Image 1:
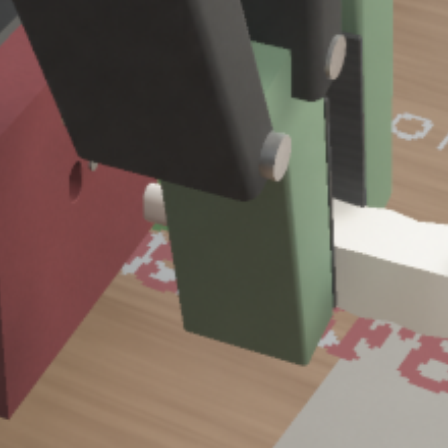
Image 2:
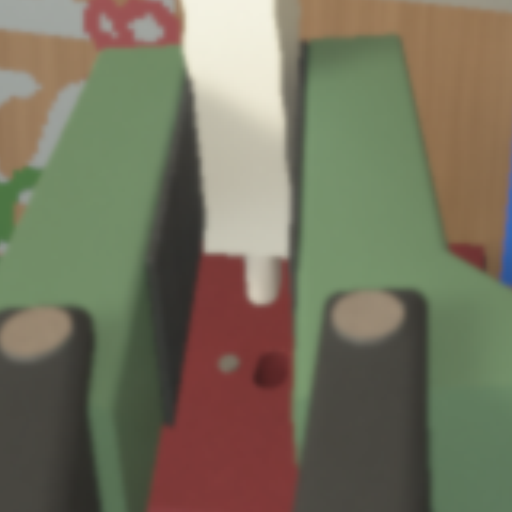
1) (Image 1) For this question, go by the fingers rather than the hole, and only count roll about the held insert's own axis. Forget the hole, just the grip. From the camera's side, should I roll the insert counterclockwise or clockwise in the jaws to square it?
counterclockwise
